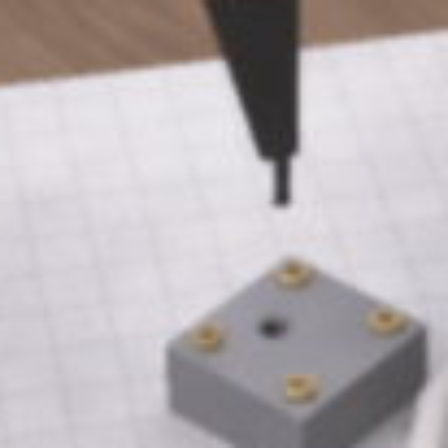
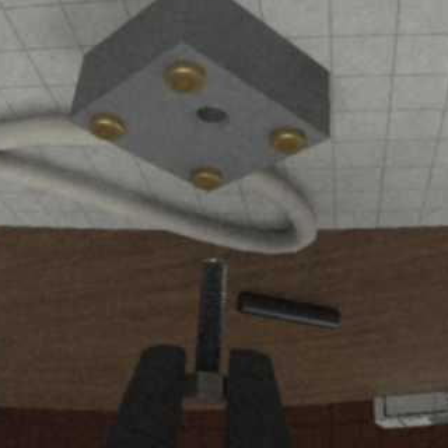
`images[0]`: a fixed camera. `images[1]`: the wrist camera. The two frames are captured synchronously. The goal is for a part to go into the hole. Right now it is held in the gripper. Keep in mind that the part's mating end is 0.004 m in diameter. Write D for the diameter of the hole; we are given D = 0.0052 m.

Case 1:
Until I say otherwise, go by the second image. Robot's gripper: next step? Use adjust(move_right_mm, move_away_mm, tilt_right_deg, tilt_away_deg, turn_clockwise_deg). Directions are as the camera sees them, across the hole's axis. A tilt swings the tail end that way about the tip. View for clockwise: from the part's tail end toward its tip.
adjust(-2.7, -1.7, 0, 0, 0)
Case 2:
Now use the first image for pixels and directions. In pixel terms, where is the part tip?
(280, 202)
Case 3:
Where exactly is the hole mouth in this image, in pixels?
(274, 326)
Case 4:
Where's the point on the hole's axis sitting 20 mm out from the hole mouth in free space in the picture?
(271, 239)
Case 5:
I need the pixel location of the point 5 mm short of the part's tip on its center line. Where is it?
(280, 180)
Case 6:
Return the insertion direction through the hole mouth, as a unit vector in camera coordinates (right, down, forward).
[0.06, 0.83, 0.55]
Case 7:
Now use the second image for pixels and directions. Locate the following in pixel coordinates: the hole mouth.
(210, 118)
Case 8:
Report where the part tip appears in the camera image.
(214, 263)
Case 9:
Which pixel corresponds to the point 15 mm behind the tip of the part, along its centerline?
(208, 354)
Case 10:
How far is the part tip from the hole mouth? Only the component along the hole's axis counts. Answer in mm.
26 mm
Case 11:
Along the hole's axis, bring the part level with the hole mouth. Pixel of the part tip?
(225, 125)
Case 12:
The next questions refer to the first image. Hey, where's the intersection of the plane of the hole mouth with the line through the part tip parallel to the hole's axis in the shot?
(283, 317)
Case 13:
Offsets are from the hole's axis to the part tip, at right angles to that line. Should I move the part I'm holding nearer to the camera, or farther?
I should move it nearer.
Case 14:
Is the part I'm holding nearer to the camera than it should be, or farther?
It's farther than it should be.
